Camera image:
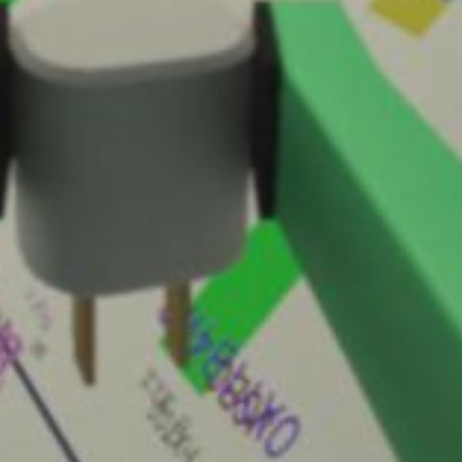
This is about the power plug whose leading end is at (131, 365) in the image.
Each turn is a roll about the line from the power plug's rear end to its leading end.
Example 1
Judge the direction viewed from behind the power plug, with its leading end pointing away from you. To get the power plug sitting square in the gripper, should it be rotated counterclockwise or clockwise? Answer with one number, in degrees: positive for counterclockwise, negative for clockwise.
-16

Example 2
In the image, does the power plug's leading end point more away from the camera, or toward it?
away

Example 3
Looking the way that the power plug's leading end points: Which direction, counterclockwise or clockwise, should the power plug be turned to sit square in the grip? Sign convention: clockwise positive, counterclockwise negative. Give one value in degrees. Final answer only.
16

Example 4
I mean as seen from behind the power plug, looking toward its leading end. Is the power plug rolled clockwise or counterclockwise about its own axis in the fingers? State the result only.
counterclockwise
